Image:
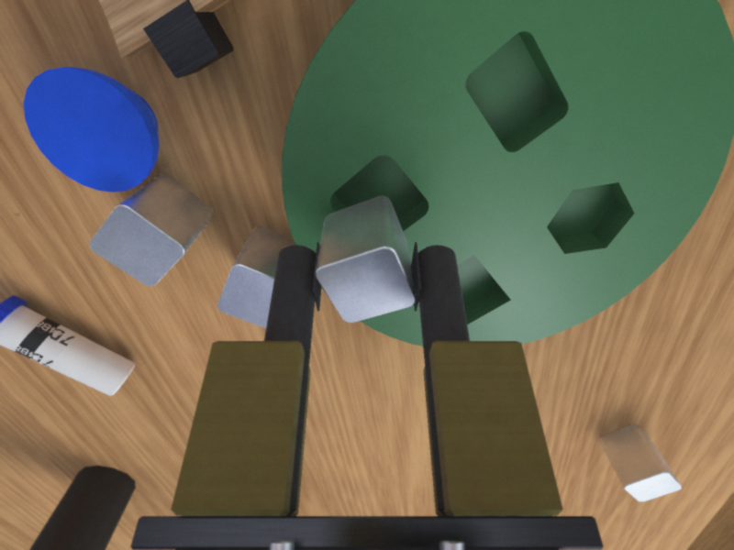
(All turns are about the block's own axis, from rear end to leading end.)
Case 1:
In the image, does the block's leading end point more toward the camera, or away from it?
Away
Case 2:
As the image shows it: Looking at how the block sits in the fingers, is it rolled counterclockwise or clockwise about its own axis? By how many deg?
Counterclockwise, 22°
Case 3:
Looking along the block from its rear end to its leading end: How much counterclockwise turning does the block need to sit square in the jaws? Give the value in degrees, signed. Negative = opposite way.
-22
